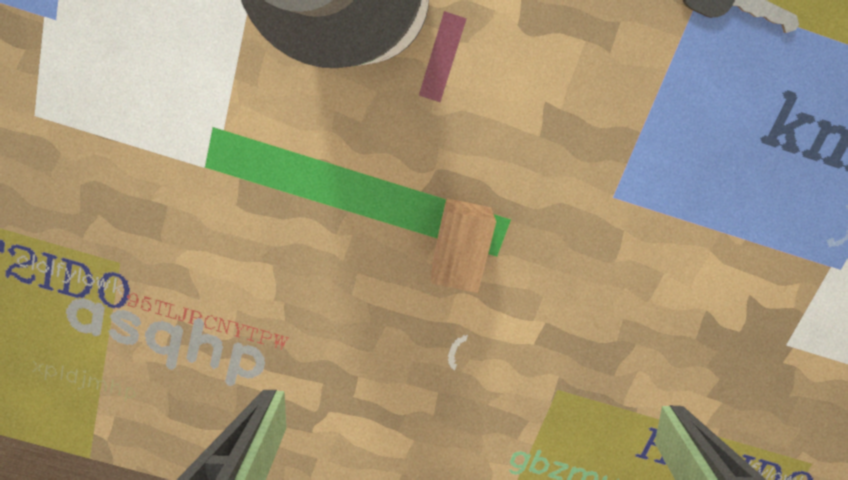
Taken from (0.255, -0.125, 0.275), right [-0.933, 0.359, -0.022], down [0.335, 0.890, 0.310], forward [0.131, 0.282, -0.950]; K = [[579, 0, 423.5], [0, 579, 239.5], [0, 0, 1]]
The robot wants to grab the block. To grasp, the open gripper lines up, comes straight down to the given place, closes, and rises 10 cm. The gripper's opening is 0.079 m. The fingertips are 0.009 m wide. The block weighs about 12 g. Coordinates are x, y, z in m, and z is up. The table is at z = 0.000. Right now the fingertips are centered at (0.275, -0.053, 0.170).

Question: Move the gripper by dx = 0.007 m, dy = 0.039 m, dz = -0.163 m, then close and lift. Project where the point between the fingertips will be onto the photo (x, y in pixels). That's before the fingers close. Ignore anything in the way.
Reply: (467, 288)

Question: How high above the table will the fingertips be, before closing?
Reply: 0.007 m

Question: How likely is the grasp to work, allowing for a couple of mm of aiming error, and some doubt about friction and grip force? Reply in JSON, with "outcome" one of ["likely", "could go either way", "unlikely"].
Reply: {"outcome": "unlikely"}
